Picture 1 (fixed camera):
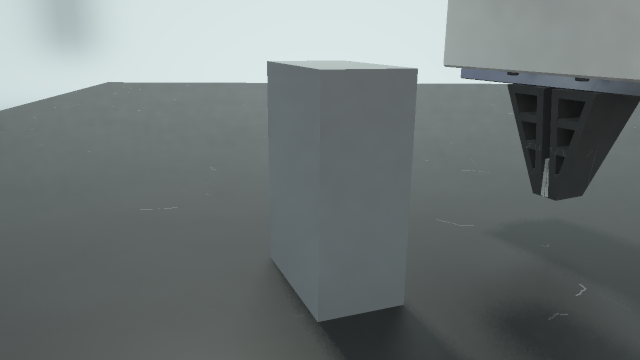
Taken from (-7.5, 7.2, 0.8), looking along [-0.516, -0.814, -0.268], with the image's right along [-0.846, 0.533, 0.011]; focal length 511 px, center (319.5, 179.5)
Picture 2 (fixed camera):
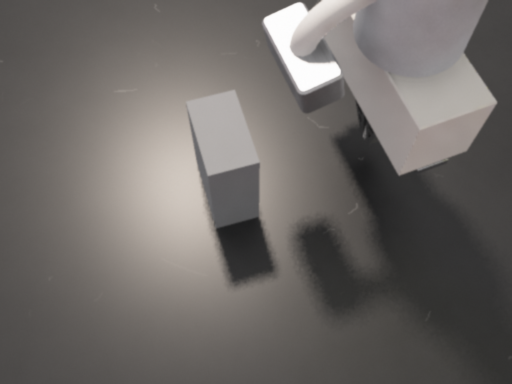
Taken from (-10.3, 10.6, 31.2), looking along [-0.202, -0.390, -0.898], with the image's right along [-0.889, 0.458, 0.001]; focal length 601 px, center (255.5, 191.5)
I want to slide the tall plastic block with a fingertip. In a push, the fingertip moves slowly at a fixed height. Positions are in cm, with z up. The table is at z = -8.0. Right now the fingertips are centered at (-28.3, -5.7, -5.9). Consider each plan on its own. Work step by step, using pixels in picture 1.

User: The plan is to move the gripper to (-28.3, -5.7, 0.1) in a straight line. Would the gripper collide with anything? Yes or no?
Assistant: Path of the gripper's tip: (557, 194) to (576, 58)
Height above the table: 2.1 cm to 8.1 cm
Nothing is in the way.
Answer: No

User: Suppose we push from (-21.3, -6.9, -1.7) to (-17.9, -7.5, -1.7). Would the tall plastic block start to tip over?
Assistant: Center of mass: (332, 177)
Path: (430, 109) to (348, 113)
The push is 6.3 cm up, and the edge of the base is 1.6 cm past the center of mass.
Tipping takes table friction over about 0.3, and most tables have more.
Answer: Yes.
